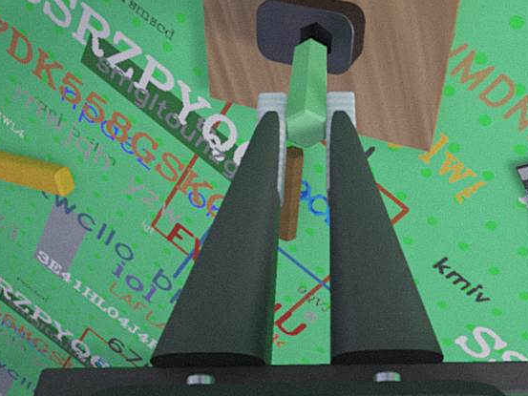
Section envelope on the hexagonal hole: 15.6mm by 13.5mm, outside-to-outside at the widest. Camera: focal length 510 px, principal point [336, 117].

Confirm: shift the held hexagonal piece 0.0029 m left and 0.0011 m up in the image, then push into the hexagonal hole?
No. Swing the held hexagonal piece's tail end 21° left, pivoting on its tip. Roll it 4° clockwise, as seen from its tail end. Then make that move, and slide it straight in.
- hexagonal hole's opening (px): [315, 40]
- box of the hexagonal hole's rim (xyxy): [299, 22, 332, 58]
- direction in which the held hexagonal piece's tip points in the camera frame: [-0.01, -0.51, 0.86]
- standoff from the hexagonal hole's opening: 0.0119 m
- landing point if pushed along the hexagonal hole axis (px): [322, 44]
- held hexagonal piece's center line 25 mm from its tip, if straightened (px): [282, 81]
